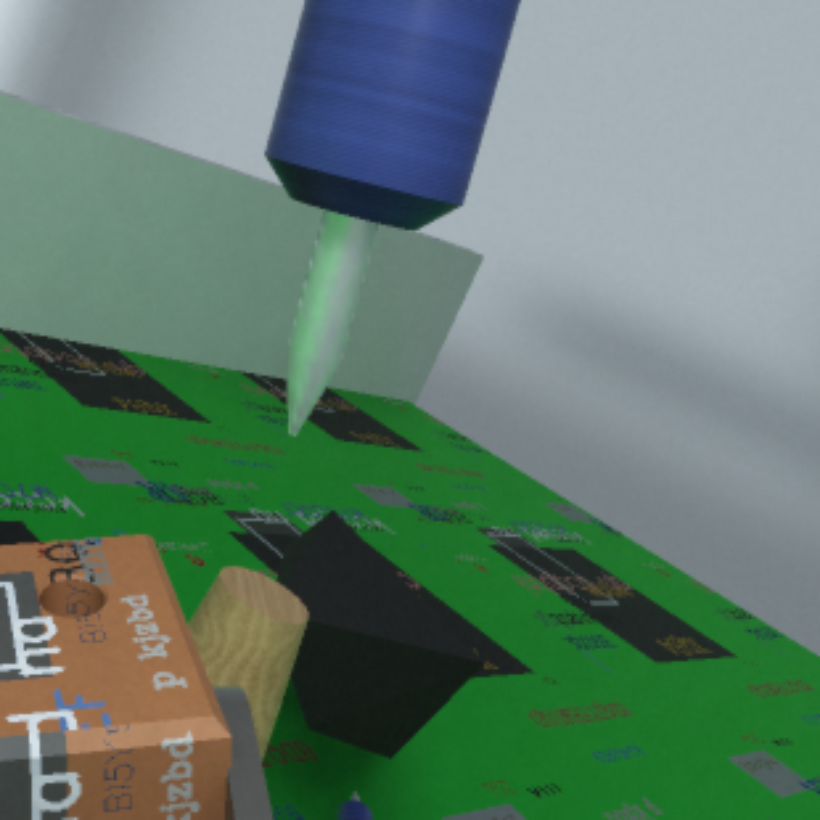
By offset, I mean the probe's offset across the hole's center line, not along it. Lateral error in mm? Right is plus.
14.9 mm
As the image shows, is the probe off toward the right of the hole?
Yes
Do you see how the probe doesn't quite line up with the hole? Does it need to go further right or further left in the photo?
It needs to go further left.
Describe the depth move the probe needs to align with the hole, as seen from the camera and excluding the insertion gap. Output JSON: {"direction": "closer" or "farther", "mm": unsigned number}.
{"direction": "farther", "mm": 26.0}
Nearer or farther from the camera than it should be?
nearer
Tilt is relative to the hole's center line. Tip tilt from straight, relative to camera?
11.0° toward the camera.
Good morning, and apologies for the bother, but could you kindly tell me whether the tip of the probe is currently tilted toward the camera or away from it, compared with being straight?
Toward
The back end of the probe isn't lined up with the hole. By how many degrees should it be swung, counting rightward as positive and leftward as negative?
-13.1°
